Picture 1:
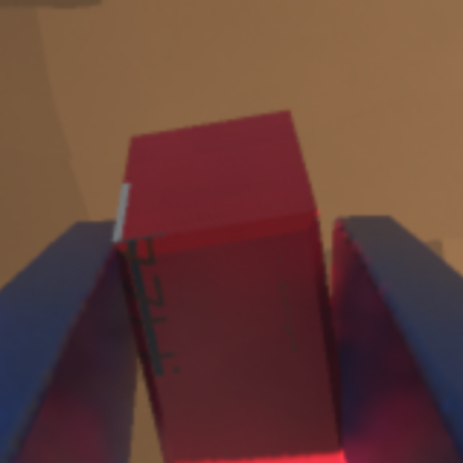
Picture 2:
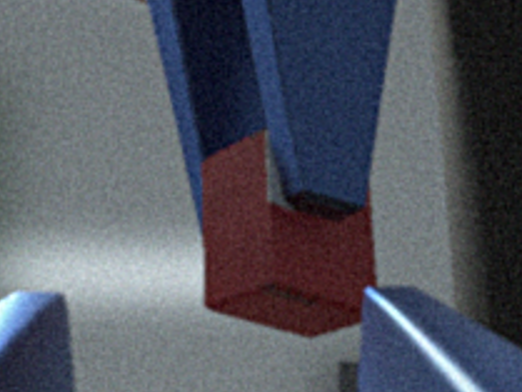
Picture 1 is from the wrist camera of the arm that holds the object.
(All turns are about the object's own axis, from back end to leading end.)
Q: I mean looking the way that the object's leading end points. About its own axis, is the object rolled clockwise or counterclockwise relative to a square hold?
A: Counterclockwise
